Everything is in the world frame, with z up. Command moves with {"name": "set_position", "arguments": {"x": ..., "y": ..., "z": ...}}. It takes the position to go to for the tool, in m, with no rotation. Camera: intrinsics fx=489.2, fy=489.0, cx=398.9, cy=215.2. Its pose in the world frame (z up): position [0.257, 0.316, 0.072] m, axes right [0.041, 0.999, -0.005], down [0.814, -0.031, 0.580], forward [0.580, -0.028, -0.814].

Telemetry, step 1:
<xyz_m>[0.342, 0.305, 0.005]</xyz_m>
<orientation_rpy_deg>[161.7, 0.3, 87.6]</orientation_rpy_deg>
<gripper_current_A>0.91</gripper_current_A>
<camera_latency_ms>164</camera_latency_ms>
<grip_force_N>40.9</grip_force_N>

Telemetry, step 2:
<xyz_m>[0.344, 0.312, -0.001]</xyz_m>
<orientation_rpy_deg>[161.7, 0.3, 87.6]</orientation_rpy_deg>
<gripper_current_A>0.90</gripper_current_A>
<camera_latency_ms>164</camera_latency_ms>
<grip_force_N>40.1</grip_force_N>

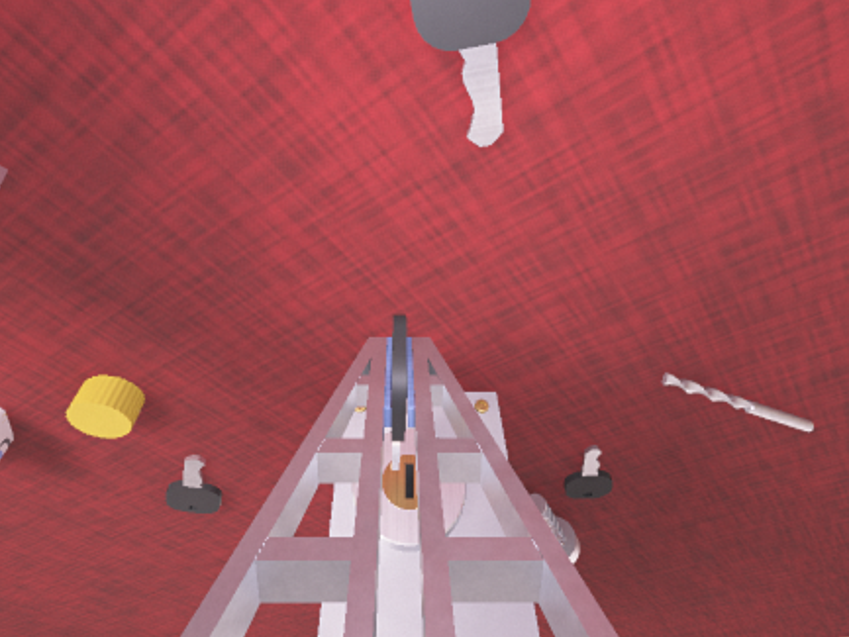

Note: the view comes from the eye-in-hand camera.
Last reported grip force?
40.1 N

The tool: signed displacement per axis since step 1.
[0.002, 0.007, -0.006]

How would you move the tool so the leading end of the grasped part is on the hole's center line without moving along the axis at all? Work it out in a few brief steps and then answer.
Now at [0.344, 0.312, -0.001]
Move by [0.000, 0.004, 0.001]
x: 0.344 + 0.000 = 0.344
y: 0.312 + 0.004 = 0.316
z: -0.001 + 0.001 = 0.000
Answer: {"name": "set_position", "arguments": {"x": 0.344, "y": 0.316, "z": 0.000}}
